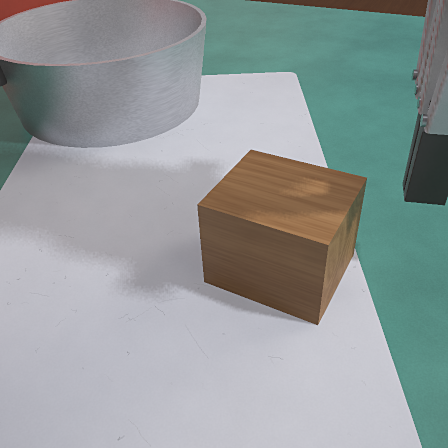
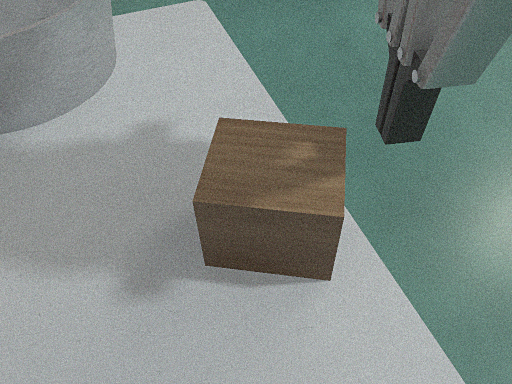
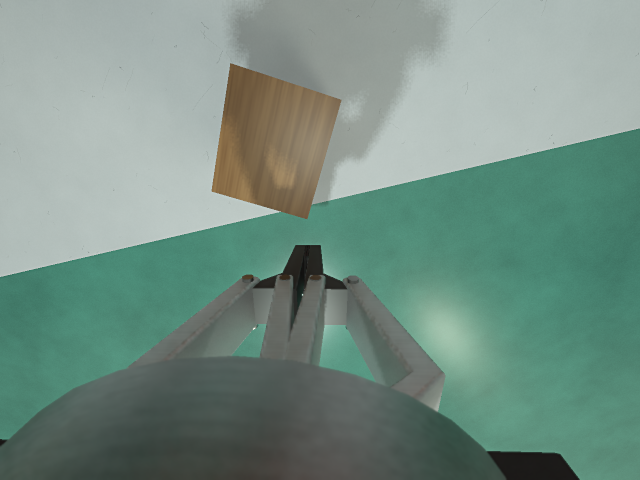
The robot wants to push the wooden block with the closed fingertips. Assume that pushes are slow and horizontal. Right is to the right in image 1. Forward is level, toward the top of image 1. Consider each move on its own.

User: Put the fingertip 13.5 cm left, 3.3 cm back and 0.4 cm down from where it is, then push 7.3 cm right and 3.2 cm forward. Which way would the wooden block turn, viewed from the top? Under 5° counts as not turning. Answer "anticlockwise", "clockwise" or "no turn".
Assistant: clockwise

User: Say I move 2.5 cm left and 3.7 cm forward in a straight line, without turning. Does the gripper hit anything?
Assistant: No.

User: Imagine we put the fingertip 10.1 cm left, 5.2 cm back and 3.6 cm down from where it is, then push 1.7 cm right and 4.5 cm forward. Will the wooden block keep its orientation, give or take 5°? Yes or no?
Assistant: No
